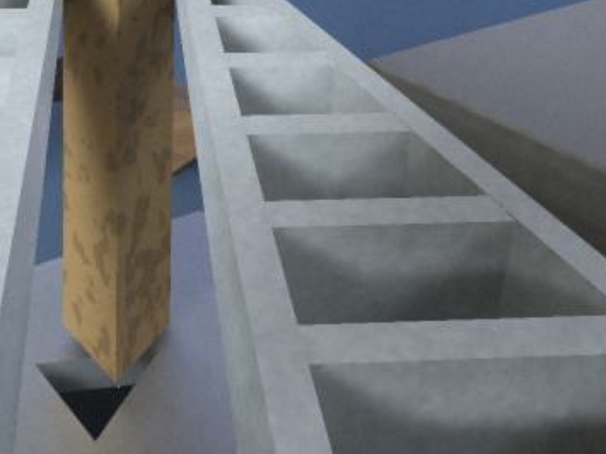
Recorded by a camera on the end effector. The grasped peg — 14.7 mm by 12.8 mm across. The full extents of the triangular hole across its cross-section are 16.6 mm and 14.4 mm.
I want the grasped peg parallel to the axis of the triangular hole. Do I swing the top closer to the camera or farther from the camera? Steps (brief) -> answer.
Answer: If it were straight, the grasped peg would be seen about 53° from end-on
It's seen about 57° from end-on
Its top leans 57 - 53 = 4° farther from the camera, so its tip points closer to the camera
Final answer: closer
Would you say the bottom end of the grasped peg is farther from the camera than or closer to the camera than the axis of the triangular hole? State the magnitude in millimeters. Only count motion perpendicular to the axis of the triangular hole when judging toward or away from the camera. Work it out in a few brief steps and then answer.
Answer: Tip at (116, 342), triangular hole at (96, 383)
Gap along the axis ≈ 1.2 mm
Pushed straight in, it lands at (117, 350)
Its miss has a component of 29.0 px farther from the camera
Scale that way ≈ 5.28 px/mm
Offset = 29.0 / 5.28 = 5.5 mm
Final answer: farther, 5.5 mm
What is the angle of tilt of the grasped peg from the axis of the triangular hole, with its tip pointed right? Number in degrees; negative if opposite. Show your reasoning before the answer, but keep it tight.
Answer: Tip at (116, 342)
30 mm back along its center line: (117, 127)
If it were straight, that would be at (94, 136)
The difference has a component of 24.8 px right
At about 7.85 px/mm, that's 24.8 / 7.85 = 3.2 mm
Its top leans asin(3.2 / 30) = 6° that way, so its tip points left
Final answer: -6
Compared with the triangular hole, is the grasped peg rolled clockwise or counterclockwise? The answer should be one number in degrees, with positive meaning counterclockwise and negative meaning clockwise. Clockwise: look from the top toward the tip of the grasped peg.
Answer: -1
